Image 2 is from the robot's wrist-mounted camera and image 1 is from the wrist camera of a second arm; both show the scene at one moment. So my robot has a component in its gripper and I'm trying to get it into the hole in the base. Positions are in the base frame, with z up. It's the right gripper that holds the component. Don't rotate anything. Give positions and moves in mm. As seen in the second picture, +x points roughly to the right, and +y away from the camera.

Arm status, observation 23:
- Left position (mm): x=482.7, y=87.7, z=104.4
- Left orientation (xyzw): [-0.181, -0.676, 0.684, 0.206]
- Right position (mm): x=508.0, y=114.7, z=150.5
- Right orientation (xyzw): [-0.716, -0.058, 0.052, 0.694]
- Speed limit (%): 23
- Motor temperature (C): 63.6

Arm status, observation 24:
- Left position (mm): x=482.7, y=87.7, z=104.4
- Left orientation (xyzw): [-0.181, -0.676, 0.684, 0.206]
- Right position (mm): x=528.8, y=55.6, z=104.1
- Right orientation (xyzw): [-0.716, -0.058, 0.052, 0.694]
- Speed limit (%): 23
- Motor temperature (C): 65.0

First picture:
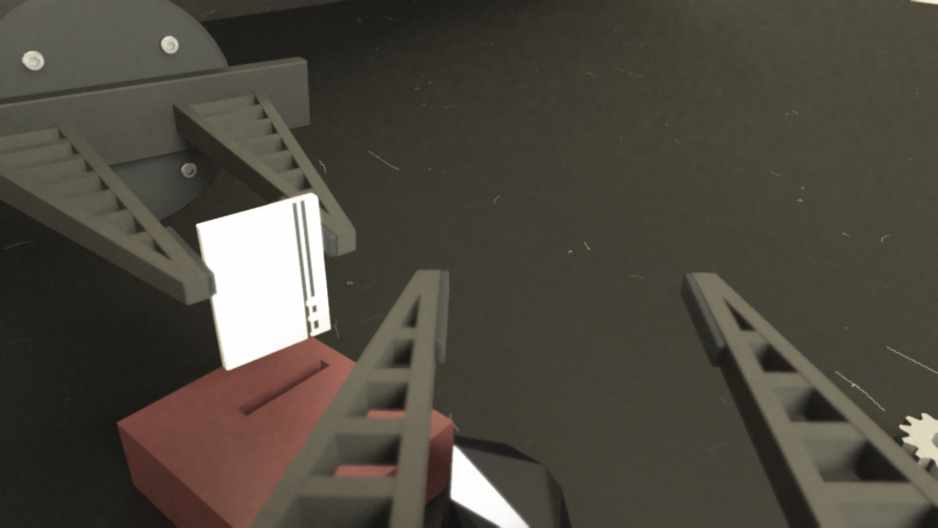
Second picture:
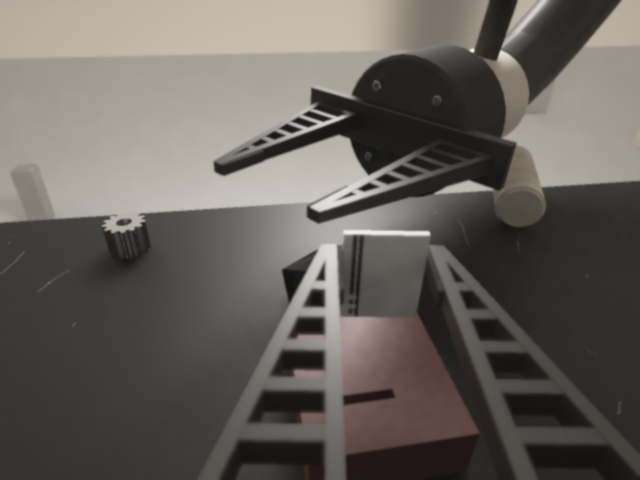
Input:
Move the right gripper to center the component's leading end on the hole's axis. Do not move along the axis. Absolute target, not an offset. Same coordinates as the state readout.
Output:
x=524.6, y=40.8, z=104.1
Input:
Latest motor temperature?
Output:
65.0 C
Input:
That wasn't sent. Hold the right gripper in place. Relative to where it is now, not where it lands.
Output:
x=0.0, y=0.0, z=0.0
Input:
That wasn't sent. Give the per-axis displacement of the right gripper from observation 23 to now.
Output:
x=20.8, y=-59.1, z=-46.4
